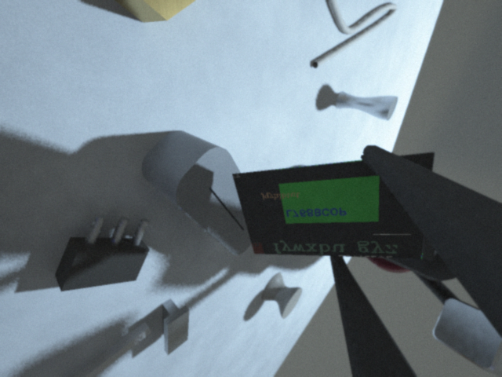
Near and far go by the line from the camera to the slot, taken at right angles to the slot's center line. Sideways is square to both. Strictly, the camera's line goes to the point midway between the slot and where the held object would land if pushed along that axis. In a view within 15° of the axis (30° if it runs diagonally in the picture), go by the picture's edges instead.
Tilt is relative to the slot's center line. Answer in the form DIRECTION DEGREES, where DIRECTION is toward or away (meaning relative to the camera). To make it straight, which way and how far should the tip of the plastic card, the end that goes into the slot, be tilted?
away 6
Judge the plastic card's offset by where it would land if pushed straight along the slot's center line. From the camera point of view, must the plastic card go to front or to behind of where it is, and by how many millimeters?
To behind, 4.0 mm
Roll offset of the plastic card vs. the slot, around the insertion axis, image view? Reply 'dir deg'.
cw 29
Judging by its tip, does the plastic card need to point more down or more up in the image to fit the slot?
up
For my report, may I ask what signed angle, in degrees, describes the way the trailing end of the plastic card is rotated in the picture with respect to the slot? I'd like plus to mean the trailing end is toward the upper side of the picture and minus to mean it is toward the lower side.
+32°
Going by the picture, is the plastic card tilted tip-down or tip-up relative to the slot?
tip-down
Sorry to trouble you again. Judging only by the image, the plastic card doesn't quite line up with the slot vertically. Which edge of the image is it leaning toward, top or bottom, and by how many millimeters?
Top, 2.3 mm
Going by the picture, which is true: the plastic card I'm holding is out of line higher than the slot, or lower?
higher
